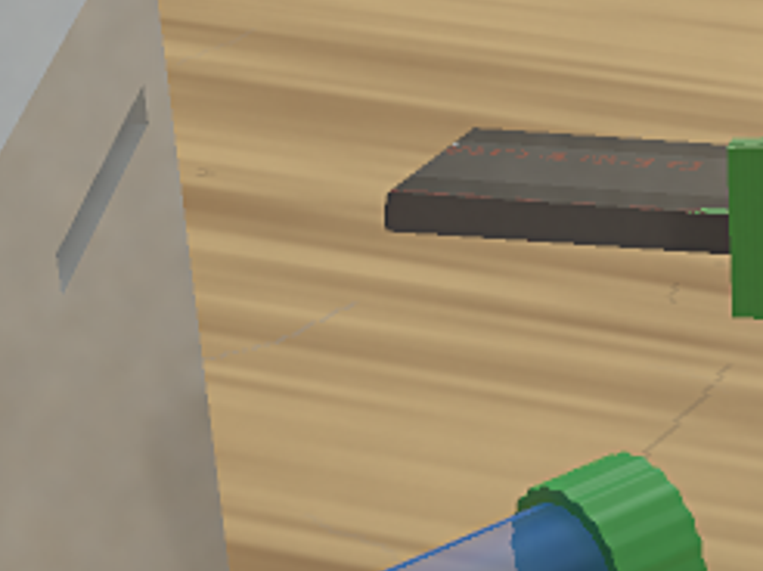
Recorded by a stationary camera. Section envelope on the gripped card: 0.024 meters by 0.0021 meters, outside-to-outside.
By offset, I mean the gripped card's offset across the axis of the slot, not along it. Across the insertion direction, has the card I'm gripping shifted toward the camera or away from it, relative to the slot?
It has shifted toward the camera.

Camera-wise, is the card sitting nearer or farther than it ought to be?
nearer

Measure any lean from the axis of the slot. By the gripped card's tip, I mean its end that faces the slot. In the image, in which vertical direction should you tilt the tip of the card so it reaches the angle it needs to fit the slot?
Down
